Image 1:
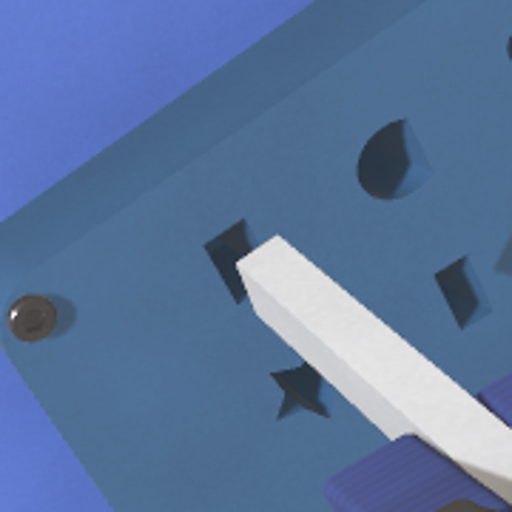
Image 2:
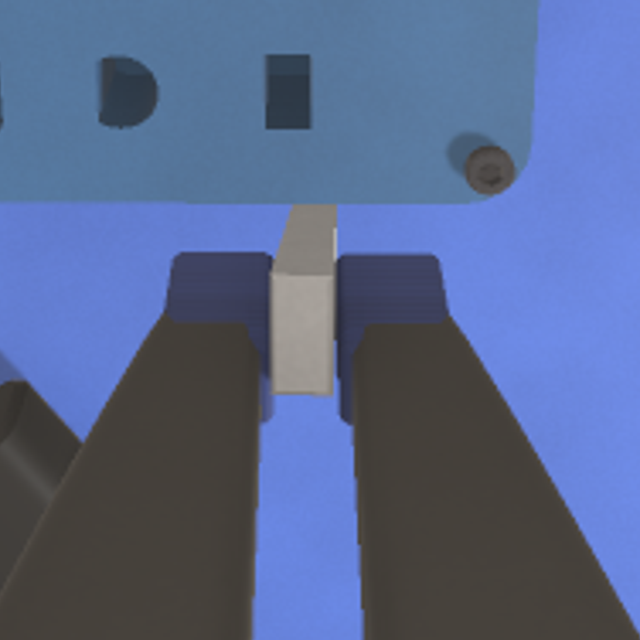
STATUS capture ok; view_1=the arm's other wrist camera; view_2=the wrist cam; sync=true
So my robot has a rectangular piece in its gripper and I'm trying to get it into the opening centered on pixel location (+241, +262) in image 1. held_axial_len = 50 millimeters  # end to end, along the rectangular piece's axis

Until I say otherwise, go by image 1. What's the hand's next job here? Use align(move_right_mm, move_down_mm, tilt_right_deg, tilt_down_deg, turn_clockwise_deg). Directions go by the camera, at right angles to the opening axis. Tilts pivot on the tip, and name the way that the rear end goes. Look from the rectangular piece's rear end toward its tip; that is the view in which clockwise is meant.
align(8.4, 5.3, -14, -16, 0)

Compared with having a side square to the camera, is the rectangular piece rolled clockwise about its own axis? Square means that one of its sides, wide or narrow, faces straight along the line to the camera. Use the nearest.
Yes

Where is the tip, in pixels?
(264, 273)

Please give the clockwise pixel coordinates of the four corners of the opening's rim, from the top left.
(202, 245), (244, 217), (278, 278), (237, 305)

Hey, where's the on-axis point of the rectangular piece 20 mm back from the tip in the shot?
(378, 374)

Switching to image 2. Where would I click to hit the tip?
(315, 245)

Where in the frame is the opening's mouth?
(287, 92)

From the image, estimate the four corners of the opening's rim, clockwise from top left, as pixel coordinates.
(263, 54), (310, 54), (311, 129), (264, 129)

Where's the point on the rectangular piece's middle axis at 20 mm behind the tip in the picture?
(310, 274)

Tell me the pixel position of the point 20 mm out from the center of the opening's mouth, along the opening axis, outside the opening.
(286, 160)

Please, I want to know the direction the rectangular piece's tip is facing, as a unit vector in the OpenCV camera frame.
[0.10, 0.05, 0.99]

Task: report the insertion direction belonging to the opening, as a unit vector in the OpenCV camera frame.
[0.06, -0.32, 0.95]

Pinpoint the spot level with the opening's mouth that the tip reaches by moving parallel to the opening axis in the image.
(313, 156)

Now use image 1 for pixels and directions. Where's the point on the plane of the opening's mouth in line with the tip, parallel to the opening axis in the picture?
(187, 223)

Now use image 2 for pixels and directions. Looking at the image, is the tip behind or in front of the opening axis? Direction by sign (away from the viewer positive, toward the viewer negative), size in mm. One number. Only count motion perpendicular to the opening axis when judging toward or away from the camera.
9

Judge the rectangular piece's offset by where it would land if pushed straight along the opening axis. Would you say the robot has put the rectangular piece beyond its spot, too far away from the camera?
Yes
